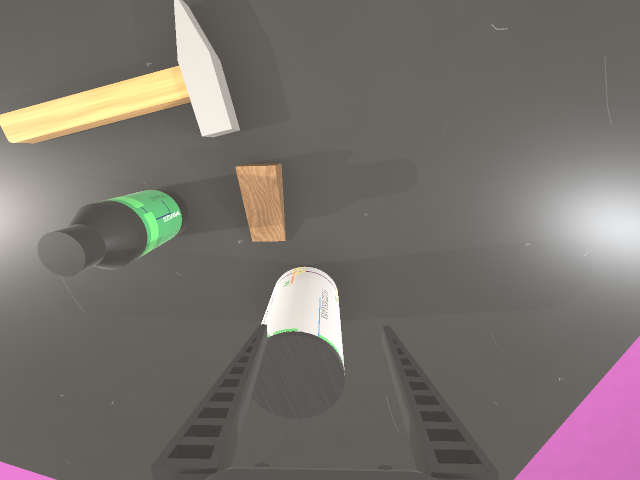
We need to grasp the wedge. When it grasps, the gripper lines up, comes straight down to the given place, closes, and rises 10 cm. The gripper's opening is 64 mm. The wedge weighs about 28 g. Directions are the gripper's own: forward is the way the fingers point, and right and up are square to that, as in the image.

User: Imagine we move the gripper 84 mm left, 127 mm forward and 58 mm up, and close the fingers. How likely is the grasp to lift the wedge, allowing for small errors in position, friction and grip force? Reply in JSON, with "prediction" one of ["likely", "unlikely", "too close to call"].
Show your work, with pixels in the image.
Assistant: Open fingertips: (196, 194) and (267, 194)
Their height above the table: 13 mm
Way in: a finger hits the wedge at (264, 191).
Answer: {"prediction": "unlikely"}

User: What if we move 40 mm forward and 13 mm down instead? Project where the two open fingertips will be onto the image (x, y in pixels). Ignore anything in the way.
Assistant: (278, 315) and (370, 316)

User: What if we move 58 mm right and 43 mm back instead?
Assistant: (385, 390) and (537, 393)
